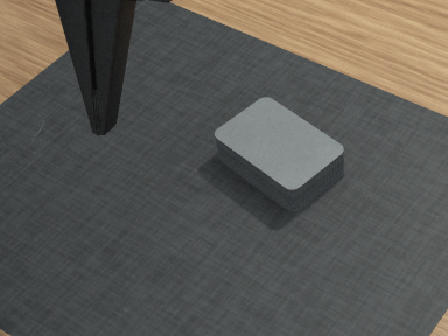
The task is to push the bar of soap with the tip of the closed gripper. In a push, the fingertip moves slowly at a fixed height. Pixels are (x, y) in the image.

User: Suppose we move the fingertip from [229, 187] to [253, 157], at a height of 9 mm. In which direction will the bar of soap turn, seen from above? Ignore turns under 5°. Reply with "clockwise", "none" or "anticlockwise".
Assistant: clockwise
